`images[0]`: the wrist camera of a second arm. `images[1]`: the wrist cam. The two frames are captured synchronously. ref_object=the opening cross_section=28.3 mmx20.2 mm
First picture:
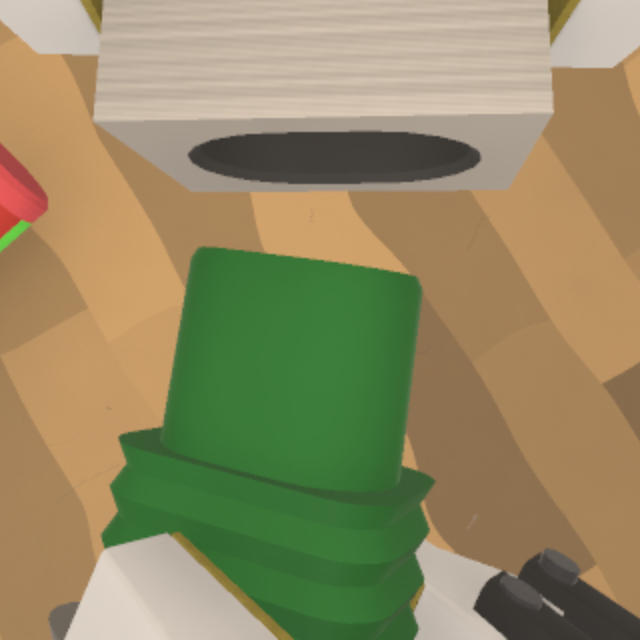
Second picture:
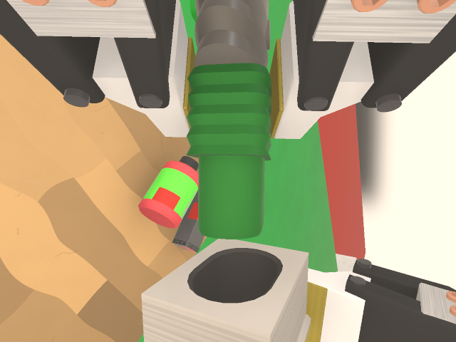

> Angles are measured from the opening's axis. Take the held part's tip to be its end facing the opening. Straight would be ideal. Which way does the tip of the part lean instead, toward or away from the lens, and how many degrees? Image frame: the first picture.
Toward the lens, 4°

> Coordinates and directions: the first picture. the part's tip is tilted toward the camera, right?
yes

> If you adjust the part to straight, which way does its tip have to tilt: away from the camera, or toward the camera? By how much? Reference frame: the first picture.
Away from the camera, 4 degrees

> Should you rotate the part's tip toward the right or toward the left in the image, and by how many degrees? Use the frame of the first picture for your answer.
Toward the left, 7°

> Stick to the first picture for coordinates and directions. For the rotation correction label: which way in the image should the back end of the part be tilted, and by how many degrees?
Right, 7°

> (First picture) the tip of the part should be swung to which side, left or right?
left

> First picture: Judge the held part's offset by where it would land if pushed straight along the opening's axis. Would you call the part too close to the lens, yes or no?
No

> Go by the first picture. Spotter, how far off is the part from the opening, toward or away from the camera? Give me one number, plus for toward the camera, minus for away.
-3.3 mm

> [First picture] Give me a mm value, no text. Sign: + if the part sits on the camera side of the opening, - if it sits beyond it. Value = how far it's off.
-3.3

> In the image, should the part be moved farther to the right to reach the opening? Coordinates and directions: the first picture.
Yes
